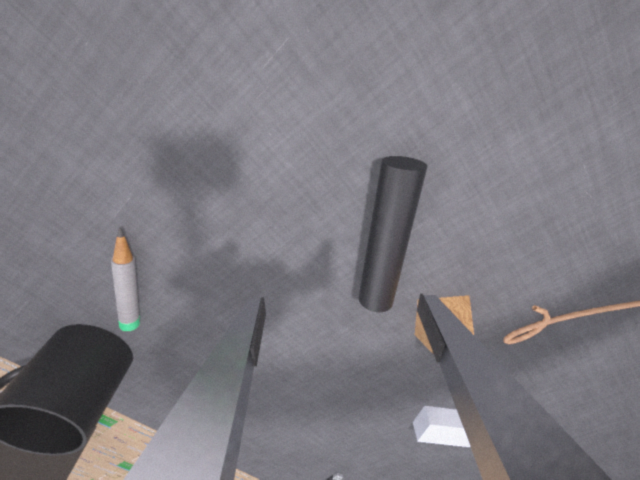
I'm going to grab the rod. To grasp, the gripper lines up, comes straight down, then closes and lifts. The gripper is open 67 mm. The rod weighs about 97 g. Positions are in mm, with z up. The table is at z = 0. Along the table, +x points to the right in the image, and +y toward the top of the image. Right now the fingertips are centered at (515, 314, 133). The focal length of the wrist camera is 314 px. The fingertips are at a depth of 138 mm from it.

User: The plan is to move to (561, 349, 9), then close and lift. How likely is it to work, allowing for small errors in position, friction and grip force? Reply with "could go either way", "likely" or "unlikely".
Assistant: unlikely

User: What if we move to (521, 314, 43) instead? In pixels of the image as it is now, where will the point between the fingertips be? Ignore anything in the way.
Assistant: (340, 211)

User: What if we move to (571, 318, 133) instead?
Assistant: (471, 294)

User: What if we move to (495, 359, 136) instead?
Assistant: (291, 215)
